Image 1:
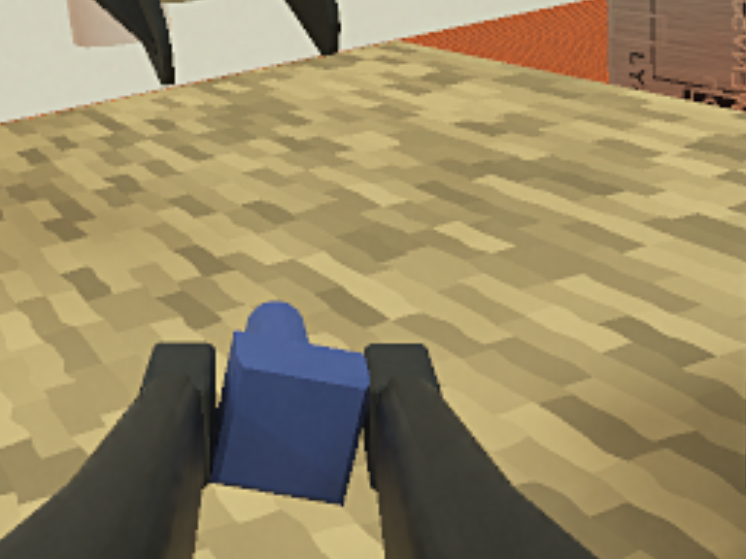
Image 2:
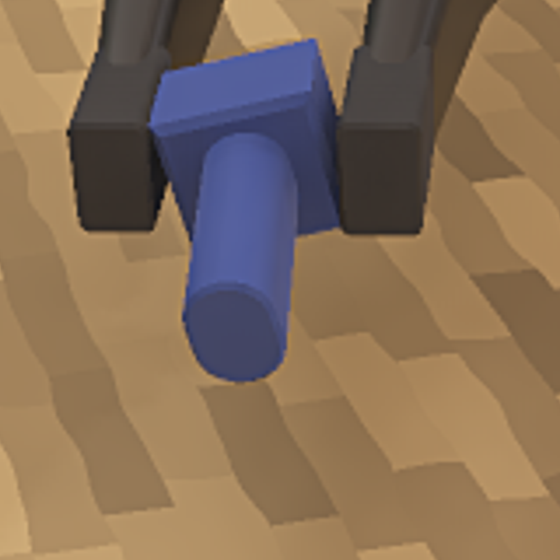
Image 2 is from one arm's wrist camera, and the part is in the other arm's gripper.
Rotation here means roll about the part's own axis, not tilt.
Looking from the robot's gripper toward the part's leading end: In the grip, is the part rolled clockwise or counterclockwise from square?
clockwise
